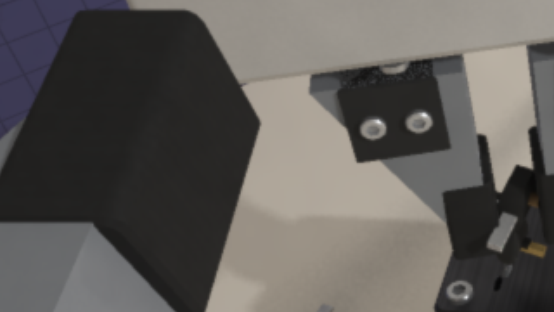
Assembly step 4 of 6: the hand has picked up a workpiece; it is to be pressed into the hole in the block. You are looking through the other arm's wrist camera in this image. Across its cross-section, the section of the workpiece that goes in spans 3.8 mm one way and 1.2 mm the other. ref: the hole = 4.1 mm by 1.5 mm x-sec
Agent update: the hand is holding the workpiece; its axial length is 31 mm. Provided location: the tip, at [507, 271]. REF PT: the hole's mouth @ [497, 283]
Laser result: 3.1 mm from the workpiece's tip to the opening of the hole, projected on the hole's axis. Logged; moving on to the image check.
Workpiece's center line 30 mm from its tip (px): [520, 179]
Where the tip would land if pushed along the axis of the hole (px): [509, 280]
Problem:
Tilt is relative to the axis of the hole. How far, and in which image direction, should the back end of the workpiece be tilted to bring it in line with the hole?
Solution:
11° to the left
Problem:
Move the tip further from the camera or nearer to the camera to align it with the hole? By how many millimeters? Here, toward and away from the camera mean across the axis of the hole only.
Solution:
Nearer, 0.1 mm
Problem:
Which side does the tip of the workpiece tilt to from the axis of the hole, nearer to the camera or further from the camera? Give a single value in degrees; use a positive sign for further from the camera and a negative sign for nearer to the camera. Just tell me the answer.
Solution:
4
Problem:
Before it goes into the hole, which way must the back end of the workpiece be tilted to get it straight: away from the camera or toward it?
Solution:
The back end must be tilted 4° away from the camera.
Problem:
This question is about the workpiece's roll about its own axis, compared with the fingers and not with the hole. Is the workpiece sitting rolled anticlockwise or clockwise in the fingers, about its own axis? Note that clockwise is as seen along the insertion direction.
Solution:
Clockwise
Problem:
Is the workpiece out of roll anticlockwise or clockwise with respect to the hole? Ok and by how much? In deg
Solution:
Unclear from this view: somewhere between 18 degrees clockwise and 14 degrees anticlockwise. A closer look or another angle would help.
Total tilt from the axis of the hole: 12 degrees
